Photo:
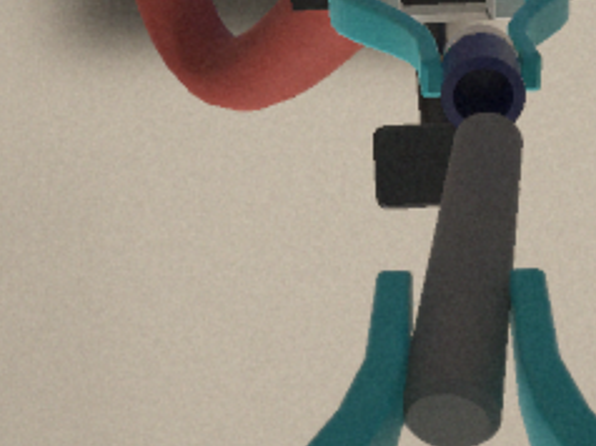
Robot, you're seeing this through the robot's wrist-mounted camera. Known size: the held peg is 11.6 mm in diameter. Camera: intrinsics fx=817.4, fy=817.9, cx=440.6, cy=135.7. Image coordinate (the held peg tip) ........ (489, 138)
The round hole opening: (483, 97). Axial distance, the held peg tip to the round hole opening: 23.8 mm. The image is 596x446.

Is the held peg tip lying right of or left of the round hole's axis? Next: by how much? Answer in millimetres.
0 mm
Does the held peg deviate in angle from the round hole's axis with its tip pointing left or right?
Right
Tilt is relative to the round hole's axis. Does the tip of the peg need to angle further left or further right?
Further left
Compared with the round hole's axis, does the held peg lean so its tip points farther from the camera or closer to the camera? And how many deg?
Closer, 7.9°
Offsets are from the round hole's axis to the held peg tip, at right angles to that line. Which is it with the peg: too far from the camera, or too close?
Too close to the camera, 2 mm.
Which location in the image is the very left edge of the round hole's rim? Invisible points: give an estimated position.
(453, 100)
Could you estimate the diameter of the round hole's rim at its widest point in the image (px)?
61 px
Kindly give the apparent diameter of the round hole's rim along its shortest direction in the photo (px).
56 px
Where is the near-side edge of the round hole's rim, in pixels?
(480, 68)
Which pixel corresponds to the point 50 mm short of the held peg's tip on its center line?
(456, 362)
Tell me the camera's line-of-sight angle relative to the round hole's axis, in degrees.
20.9°
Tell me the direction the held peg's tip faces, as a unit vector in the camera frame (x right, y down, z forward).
[0.13, -0.53, 0.84]
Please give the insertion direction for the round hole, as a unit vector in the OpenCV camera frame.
[0.01, -0.40, 0.92]
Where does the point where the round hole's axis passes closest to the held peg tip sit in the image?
(488, 146)
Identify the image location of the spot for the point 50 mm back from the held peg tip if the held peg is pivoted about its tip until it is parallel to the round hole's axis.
(507, 314)
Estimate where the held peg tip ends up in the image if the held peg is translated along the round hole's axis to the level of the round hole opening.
(484, 89)
